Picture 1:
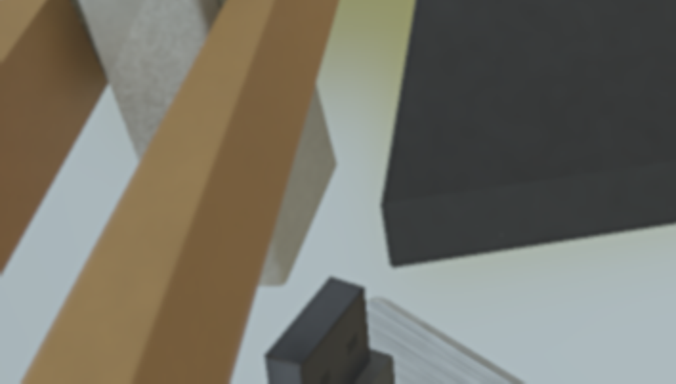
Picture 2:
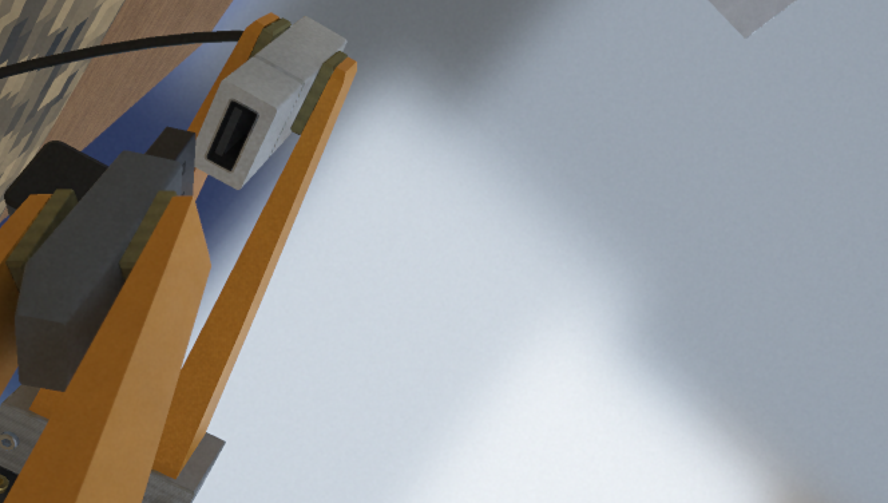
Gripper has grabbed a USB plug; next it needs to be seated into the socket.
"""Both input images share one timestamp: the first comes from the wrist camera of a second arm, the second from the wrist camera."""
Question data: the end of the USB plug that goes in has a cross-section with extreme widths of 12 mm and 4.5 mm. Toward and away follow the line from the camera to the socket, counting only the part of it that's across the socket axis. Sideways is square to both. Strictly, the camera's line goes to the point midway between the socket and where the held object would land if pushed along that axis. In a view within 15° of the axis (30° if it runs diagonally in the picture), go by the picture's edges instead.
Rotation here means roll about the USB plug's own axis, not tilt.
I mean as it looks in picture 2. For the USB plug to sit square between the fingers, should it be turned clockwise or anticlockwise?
anticlockwise
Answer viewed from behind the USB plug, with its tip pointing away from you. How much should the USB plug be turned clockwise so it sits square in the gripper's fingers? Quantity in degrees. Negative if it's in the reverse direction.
-13
